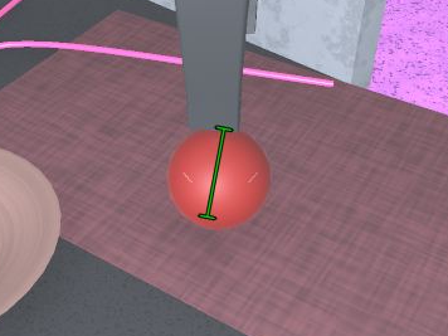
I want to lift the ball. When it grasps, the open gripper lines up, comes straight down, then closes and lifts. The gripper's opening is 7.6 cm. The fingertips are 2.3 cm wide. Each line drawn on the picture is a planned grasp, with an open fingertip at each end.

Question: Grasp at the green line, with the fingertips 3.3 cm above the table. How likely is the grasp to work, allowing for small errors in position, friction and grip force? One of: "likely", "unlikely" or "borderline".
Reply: likely
